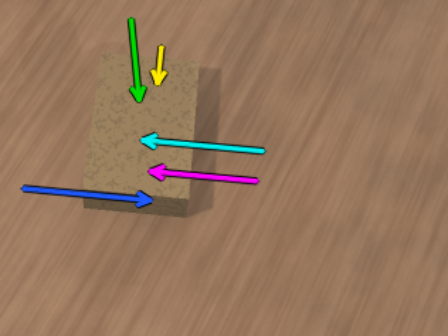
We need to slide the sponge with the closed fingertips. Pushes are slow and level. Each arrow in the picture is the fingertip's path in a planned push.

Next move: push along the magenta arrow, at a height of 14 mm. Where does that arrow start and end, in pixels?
From (256, 181) to (151, 171)

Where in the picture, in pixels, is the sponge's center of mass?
(142, 133)

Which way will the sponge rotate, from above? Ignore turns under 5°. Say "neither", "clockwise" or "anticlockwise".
clockwise
